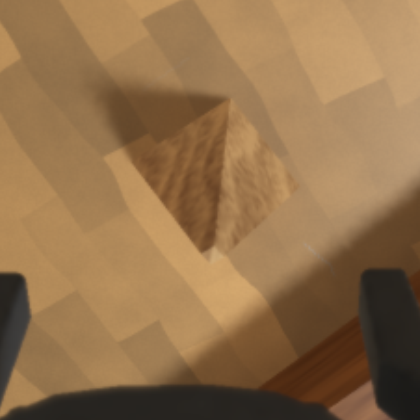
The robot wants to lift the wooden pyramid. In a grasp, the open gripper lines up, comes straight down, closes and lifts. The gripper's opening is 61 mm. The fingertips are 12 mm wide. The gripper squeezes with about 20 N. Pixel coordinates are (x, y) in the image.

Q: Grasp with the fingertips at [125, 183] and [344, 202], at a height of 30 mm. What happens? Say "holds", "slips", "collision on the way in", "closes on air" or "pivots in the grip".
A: slips
